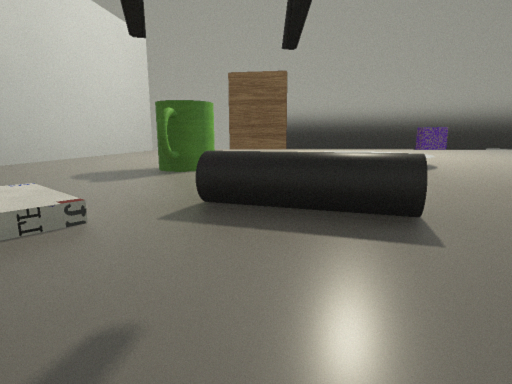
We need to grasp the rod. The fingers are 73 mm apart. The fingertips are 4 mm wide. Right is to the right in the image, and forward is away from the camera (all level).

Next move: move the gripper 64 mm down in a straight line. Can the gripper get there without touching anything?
No.
